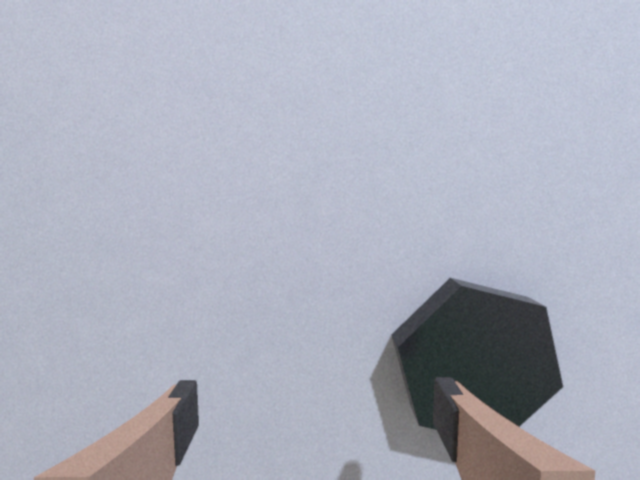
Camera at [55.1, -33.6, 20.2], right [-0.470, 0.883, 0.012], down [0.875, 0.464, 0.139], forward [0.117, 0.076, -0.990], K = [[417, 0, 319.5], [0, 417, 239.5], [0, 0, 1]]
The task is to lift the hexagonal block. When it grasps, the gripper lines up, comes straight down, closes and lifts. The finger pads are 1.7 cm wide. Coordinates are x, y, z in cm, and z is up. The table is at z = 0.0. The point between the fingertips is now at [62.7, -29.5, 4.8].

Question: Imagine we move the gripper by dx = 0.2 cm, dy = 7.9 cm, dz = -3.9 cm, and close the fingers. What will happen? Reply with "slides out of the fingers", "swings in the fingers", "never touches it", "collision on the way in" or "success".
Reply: slides out of the fingers

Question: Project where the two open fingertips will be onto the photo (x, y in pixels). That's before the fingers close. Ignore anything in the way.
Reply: [361, 434] and [545, 432]
